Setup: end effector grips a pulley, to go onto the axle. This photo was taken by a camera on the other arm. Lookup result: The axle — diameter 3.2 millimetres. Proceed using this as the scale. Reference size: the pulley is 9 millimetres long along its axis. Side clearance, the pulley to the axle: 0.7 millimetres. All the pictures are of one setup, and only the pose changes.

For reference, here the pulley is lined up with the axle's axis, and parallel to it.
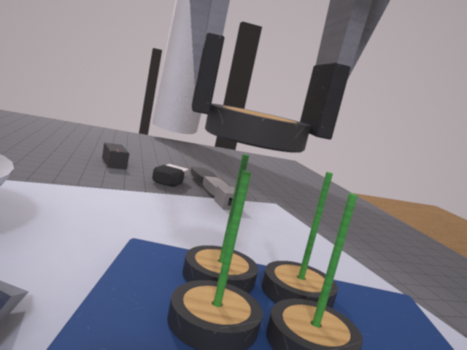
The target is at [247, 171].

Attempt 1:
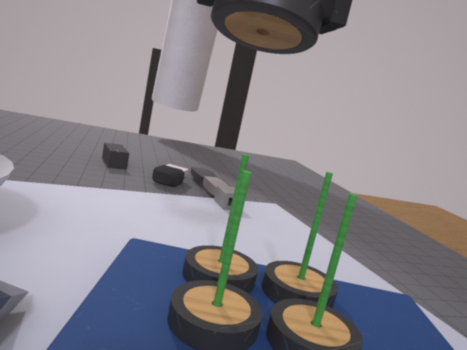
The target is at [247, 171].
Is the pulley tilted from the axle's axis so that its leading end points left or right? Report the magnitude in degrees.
Left, 1.2 degrees

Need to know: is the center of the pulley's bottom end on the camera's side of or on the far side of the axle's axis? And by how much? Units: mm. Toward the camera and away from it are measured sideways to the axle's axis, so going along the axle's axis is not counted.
Camera's side, 2.0 mm

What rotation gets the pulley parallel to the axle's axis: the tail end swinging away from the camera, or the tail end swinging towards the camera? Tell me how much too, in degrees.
Towards, 14.9 degrees

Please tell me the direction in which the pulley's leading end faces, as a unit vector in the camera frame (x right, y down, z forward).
[-0.24, 0.97, -0.05]

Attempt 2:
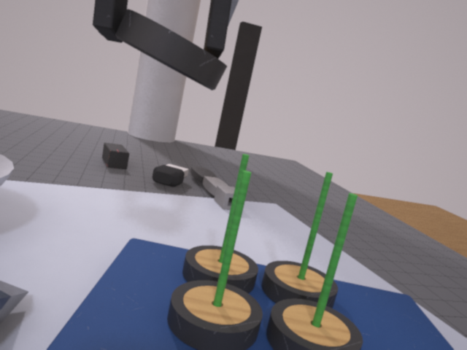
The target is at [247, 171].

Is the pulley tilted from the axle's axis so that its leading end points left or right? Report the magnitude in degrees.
Left, 16.5 degrees

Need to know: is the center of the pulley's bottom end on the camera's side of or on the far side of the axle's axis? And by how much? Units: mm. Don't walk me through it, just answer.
Camera's side, 2.1 mm

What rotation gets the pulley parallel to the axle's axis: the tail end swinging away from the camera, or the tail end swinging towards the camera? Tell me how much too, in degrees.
Towards, 0.3 degrees

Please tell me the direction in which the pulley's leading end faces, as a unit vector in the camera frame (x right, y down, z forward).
[-0.48, 0.86, 0.17]

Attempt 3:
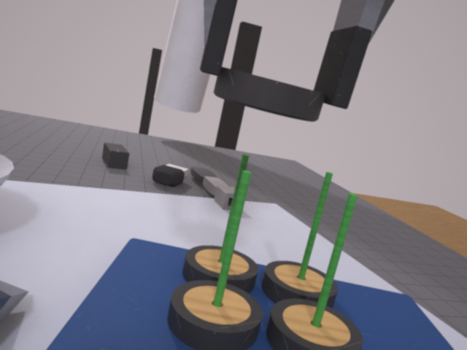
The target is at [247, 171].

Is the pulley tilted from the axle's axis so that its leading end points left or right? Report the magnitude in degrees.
Left, 2.4 degrees

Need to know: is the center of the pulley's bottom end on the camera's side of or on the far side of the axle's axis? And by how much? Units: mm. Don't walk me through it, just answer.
Camera's side, 5.0 mm

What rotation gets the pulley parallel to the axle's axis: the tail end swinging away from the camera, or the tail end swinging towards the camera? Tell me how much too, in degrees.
Away, 2.1 degrees

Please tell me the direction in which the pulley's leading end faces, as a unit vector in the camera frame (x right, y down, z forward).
[-0.25, 0.94, 0.24]

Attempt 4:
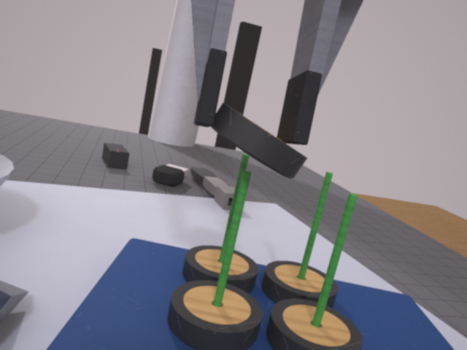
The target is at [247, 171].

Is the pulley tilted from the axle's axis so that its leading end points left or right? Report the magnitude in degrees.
Left, 20.5 degrees

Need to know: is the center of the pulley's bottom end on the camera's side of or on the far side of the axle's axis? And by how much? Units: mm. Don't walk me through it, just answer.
Far side, 1.8 mm

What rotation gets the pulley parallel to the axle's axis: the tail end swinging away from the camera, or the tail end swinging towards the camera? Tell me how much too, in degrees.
Towards, 3.8 degrees

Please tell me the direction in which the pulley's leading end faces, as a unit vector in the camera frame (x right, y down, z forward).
[-0.54, 0.83, 0.14]

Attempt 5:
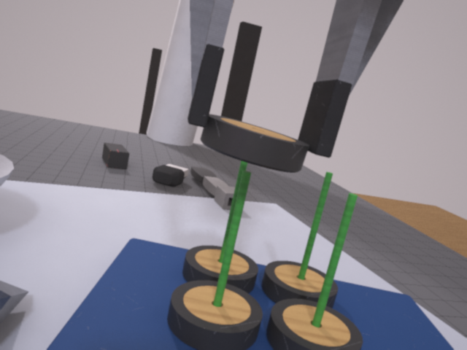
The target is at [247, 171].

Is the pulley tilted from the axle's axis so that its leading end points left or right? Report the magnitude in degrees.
Left, 4.6 degrees

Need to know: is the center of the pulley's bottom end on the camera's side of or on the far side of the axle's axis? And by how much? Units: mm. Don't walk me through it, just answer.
Camera's side, 5.1 mm

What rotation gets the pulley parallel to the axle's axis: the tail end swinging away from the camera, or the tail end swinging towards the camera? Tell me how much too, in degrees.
Towards, 0.8 degrees

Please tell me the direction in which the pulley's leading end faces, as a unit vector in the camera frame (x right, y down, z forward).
[-0.29, 0.94, 0.19]

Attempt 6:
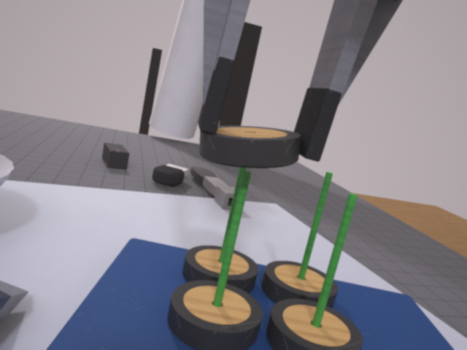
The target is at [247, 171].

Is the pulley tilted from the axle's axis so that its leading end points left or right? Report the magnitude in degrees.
Right, 9.2 degrees

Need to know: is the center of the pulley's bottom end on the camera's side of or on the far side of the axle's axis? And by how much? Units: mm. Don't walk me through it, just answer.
Far side, 2.9 mm

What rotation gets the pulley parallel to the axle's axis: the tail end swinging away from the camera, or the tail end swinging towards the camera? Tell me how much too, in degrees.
Away, 2.5 degrees

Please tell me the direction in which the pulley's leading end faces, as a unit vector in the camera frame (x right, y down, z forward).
[-0.05, 0.97, 0.24]
